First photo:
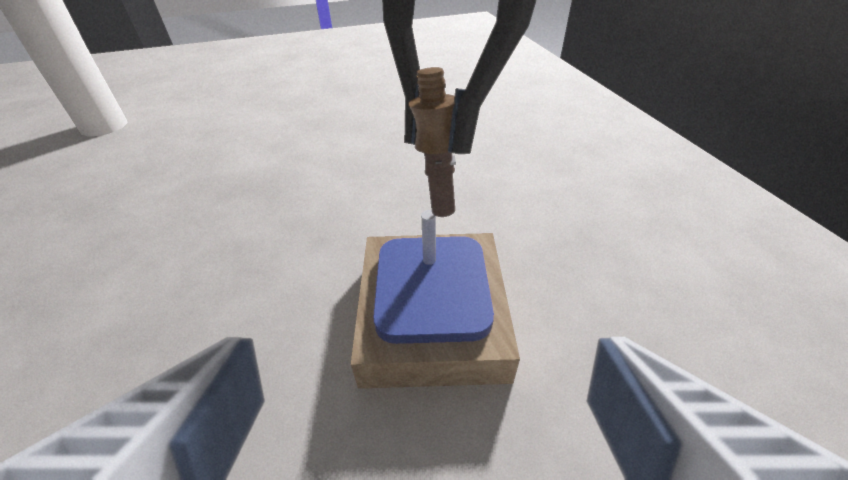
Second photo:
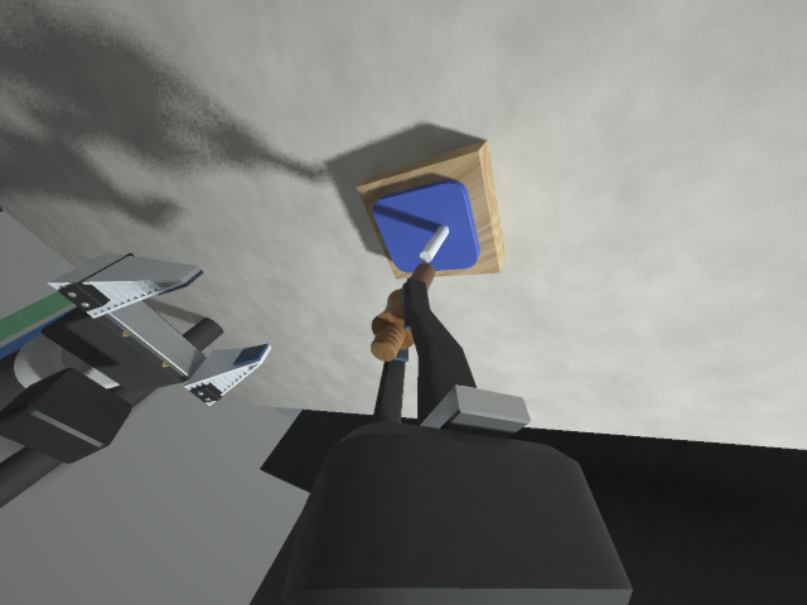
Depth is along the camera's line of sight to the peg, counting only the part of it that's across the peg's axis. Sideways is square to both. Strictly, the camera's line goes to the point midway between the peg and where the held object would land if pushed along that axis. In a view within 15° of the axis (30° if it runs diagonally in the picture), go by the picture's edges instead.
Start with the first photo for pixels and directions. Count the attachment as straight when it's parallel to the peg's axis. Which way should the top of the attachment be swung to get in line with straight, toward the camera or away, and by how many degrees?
Toward the camera, 7°
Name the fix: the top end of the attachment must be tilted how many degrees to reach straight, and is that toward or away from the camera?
7 degrees toward the camera
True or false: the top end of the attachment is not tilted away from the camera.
False
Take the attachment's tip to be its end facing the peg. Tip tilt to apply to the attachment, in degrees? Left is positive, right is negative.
+5°
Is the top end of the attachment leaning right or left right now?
Left
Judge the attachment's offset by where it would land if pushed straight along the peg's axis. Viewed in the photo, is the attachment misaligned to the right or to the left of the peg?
Right
